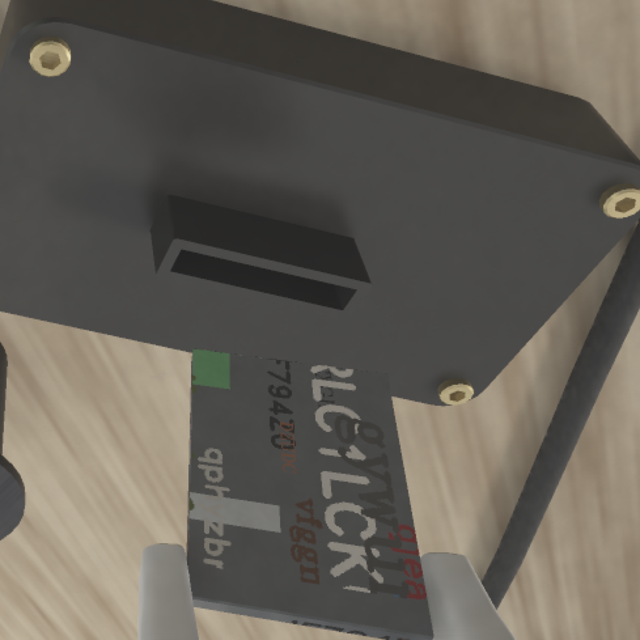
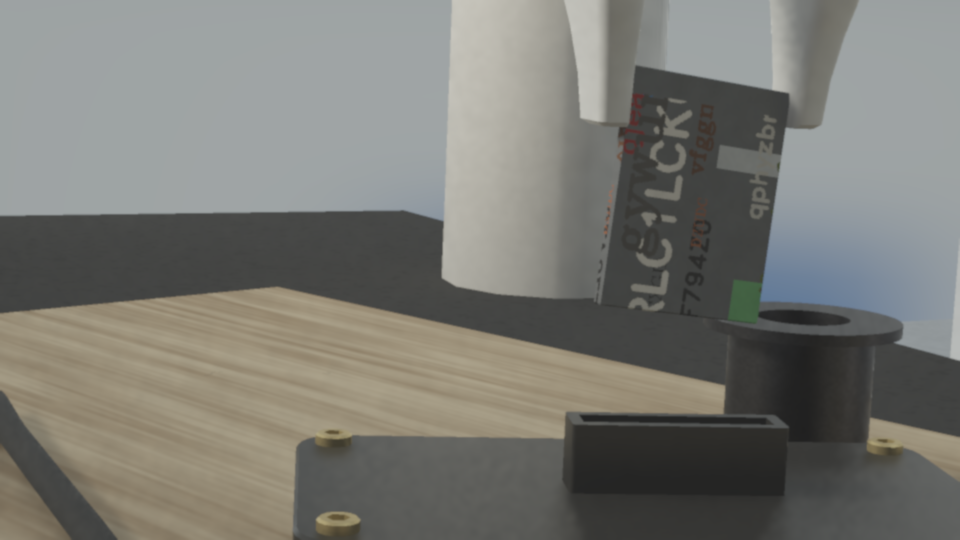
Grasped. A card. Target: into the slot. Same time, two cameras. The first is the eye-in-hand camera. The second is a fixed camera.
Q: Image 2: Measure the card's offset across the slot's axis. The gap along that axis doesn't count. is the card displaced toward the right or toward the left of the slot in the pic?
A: toward the left
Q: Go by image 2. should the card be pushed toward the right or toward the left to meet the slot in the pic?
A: toward the right
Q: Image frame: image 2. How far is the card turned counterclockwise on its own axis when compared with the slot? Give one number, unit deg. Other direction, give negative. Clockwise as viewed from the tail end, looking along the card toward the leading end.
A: +15
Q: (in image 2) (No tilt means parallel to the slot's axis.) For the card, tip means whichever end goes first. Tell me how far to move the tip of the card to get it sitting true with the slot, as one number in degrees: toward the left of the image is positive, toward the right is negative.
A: -5°
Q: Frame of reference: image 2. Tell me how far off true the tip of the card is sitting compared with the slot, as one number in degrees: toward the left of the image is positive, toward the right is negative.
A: 5°
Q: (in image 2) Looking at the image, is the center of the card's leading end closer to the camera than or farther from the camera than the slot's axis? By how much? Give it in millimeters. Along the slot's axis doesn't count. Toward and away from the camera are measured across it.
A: farther, 0.5 mm
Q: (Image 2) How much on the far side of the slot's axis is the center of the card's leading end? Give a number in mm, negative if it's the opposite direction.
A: +0.5
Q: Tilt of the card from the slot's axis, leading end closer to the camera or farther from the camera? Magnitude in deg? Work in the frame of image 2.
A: closer, 7°
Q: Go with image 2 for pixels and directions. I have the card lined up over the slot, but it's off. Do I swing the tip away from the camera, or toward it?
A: Away from the camera.
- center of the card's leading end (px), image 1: (287, 365)
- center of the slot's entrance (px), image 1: (263, 280)
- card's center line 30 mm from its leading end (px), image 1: (305, 602)
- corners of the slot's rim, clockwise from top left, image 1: (181, 249), (357, 289), (342, 310), (169, 271)
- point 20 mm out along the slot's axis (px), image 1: (293, 396)
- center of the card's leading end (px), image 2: (676, 314)
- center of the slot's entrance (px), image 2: (676, 419)
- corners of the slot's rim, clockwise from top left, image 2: (578, 414), (766, 417), (774, 424), (583, 421)
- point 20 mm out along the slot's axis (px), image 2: (684, 274)
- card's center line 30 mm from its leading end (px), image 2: (708, 94)
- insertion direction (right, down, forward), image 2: [-0.04, 0.99, 0.14]
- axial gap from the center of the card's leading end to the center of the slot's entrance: 14.5 mm
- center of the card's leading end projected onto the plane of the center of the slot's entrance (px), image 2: (670, 418)
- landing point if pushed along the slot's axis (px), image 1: (266, 284)
